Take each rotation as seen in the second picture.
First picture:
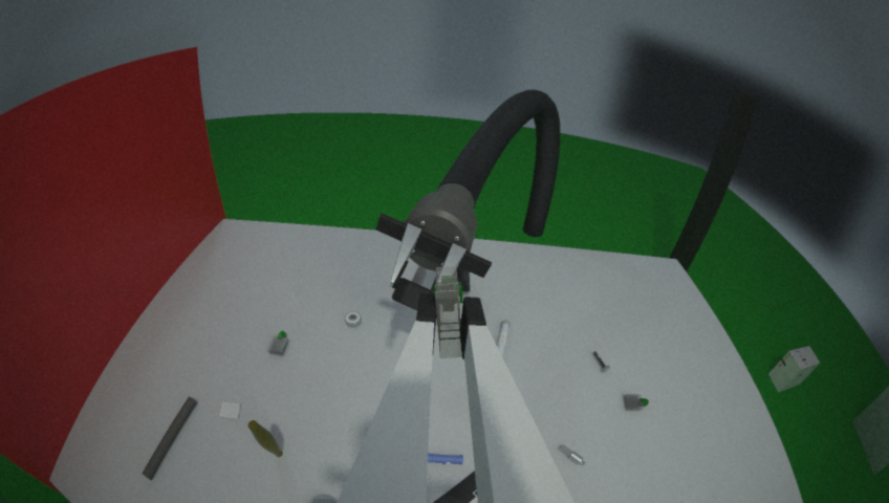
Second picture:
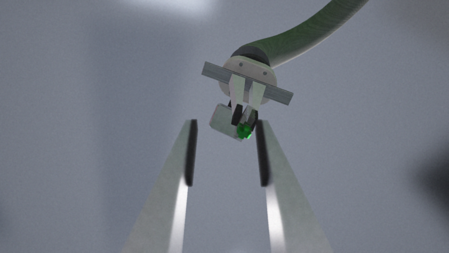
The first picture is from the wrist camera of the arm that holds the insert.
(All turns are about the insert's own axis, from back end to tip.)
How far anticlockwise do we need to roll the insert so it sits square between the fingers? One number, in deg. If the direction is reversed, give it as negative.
8.5

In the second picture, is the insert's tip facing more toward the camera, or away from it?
Toward

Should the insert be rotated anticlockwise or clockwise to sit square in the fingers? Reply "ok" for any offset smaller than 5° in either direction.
Anticlockwise
